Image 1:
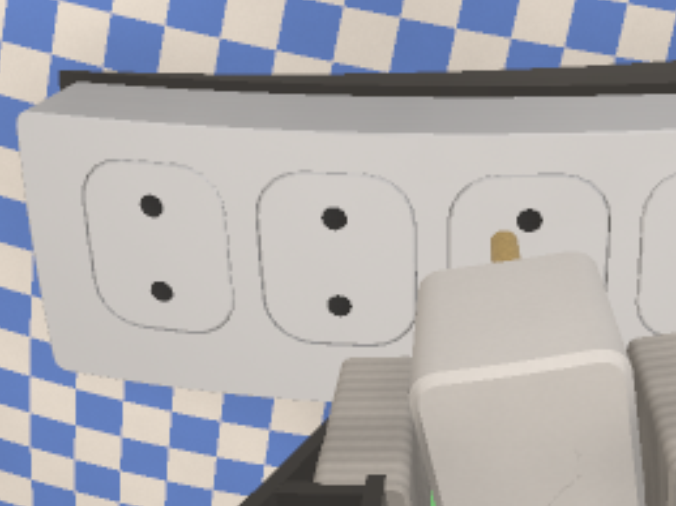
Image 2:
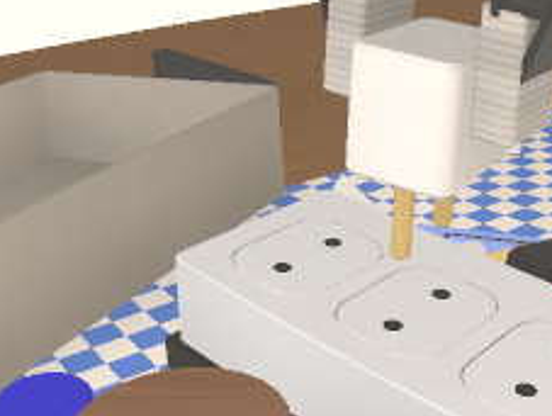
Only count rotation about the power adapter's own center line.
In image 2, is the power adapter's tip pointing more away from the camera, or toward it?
Away
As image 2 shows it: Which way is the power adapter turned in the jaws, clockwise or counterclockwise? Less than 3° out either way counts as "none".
Counterclockwise
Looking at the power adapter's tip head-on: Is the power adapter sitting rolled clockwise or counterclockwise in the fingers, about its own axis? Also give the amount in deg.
4° clockwise
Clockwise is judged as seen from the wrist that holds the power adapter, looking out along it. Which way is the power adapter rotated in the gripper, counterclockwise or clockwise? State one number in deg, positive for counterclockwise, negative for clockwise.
4
